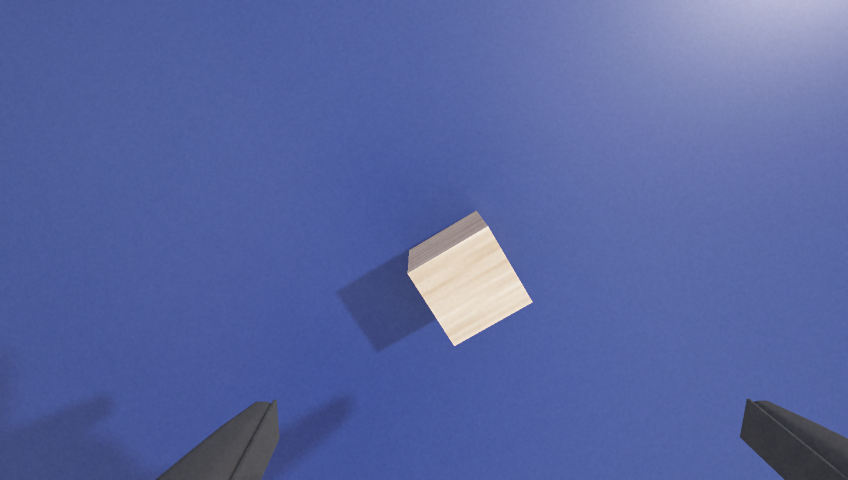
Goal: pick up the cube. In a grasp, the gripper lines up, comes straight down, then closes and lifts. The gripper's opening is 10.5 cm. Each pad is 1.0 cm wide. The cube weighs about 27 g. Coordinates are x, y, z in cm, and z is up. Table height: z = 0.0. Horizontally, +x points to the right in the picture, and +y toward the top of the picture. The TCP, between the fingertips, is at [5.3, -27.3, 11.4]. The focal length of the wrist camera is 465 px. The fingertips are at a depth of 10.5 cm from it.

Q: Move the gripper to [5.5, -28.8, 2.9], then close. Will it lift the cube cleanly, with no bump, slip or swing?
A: No.

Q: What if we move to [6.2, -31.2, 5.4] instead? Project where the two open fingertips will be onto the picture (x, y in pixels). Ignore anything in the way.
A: [358, 414] and [641, 413]

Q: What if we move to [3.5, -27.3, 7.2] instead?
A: [261, 337] and [596, 337]

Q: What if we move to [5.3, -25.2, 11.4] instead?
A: [271, 332] and [757, 332]

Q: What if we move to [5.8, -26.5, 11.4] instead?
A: [297, 389] and [768, 389]

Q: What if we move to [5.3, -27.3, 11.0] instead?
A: [282, 409] and [732, 408]

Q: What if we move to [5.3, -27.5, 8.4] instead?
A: [309, 362] and [671, 362]
